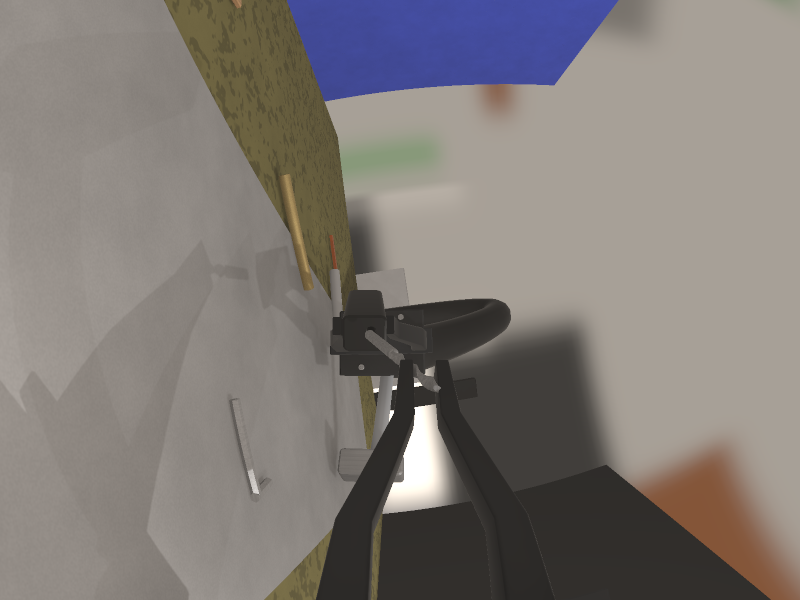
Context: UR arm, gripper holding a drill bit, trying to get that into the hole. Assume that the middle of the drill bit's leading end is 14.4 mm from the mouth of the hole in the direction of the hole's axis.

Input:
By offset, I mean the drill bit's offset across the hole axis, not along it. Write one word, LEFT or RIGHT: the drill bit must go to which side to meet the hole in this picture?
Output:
RIGHT
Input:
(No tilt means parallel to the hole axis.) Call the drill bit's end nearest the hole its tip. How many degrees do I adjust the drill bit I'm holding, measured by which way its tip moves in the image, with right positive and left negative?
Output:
21.6°
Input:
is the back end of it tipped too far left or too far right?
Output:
right
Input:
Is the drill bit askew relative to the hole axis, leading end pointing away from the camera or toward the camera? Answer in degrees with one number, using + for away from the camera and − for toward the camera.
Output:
-0.4
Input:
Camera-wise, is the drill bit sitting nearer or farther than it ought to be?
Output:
nearer
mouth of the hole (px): [371, 331]
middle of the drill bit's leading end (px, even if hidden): [368, 334]
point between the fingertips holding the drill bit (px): [423, 369]
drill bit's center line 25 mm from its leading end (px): [390, 351]
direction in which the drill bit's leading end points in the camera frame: [-0.44, -0.23, 0.87]
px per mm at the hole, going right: 1.8
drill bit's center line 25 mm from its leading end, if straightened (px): [369, 353]
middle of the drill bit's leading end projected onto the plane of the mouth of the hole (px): [368, 325]
